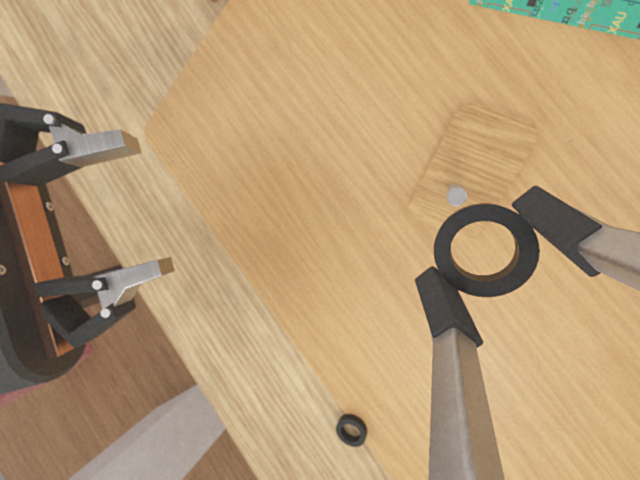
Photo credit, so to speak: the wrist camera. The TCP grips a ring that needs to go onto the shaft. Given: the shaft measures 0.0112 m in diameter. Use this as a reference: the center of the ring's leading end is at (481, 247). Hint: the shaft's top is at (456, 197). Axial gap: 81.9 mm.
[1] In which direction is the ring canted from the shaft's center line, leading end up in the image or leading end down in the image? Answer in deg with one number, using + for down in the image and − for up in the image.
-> 3
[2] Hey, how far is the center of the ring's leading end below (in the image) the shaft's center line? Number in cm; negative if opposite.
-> 1.14
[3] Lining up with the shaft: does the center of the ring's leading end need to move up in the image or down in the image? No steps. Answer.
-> up
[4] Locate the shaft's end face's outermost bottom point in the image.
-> (456, 204)
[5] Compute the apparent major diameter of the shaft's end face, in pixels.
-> 17 px
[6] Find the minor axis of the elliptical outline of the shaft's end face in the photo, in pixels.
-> 15 px
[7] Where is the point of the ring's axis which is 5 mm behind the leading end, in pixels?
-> (482, 249)
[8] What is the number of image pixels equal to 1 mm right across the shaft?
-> 1.8
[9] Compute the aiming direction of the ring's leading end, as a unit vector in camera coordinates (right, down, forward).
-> [0.40, -0.15, 0.91]
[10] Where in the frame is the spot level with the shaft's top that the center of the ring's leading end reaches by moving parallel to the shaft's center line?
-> (468, 216)
